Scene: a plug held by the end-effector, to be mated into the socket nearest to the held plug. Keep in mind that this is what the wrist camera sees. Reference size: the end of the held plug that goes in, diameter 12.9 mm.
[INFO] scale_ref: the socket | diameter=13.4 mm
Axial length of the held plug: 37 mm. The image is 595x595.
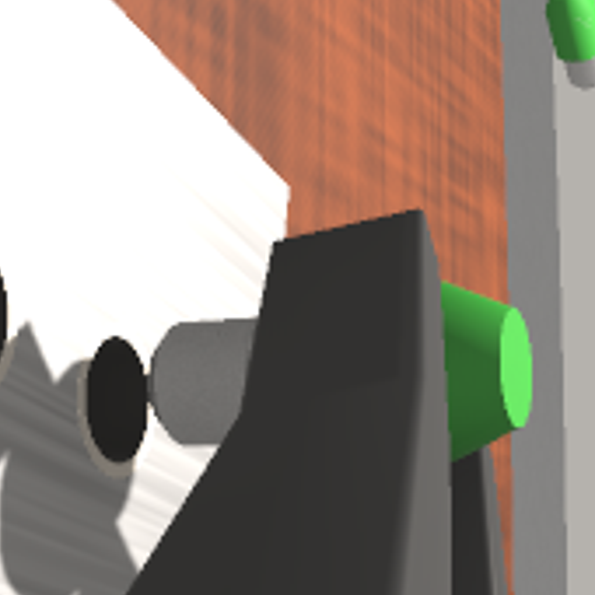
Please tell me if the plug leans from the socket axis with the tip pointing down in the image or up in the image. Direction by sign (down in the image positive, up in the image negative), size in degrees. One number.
0

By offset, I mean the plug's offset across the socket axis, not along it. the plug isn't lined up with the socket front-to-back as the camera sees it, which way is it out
back, away from the camera

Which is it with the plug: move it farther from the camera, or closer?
Move it closer to the camera, 2.5 mm.

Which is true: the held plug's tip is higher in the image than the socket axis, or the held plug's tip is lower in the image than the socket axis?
higher

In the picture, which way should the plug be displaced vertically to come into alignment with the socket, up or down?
Down

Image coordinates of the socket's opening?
(118, 400)

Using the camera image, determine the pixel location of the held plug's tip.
(168, 385)

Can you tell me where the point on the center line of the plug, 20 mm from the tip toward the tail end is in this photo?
(346, 376)

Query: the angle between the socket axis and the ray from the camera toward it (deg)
60

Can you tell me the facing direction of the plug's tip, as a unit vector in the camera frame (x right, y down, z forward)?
[-0.94, 0.07, 0.35]

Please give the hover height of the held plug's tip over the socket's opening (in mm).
4.7

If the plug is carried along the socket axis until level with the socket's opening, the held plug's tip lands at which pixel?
(129, 386)

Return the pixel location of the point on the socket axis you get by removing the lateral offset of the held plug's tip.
(157, 398)
